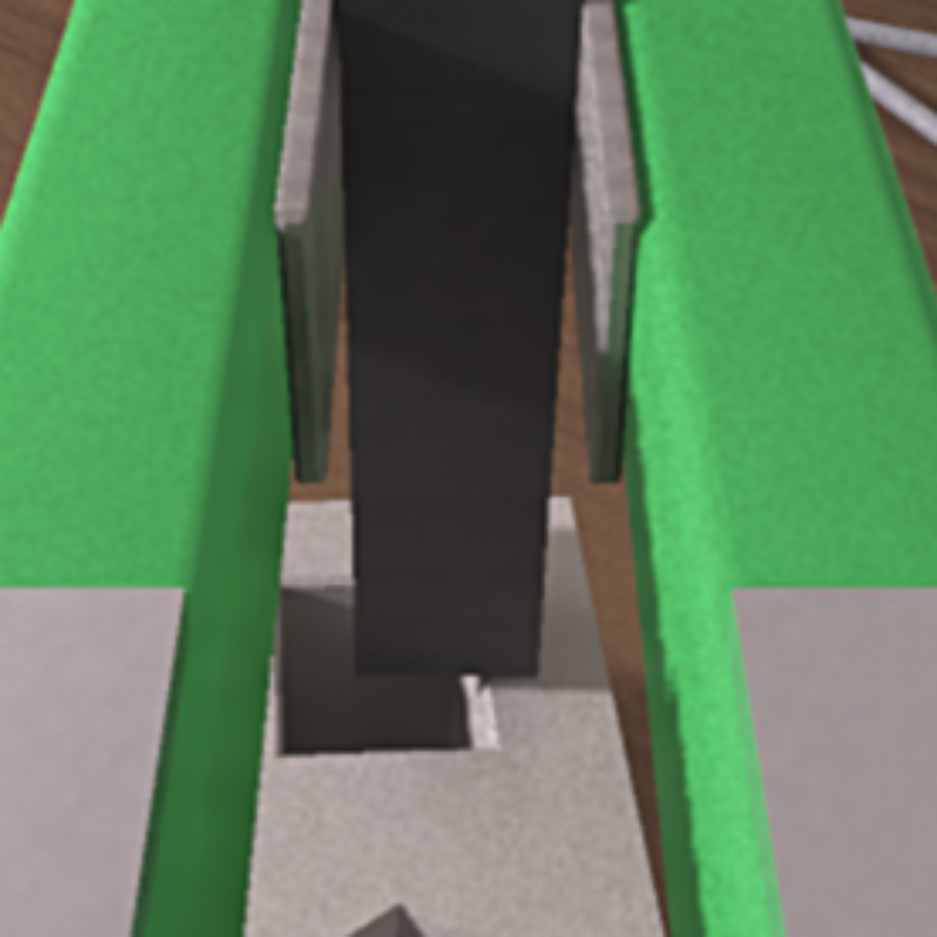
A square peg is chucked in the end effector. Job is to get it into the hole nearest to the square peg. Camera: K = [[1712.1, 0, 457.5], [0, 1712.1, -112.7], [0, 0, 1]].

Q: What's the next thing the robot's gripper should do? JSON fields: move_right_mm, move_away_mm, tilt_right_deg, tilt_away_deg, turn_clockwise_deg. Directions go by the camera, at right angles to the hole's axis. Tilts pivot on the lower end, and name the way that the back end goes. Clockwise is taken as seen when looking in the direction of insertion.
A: {"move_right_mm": -4.3, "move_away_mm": -3.6, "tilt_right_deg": 4, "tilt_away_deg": 6, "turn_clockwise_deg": -6}

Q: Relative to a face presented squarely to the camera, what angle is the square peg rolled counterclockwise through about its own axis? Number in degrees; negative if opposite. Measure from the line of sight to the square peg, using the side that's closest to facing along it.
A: 1
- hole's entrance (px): [380, 659]
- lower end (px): [447, 596]
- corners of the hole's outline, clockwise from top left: [280, 582], [467, 578], [490, 744], [282, 751]
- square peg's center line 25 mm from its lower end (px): [452, 352]
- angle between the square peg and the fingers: 90 deg
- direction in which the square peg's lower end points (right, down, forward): [-0.02, 0.85, 0.53]
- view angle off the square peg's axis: 36 deg
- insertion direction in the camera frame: [-0.09, 0.90, 0.44]
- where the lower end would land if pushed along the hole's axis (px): [443, 625]
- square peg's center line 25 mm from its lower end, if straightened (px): [479, 324]
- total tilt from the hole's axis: 7 deg
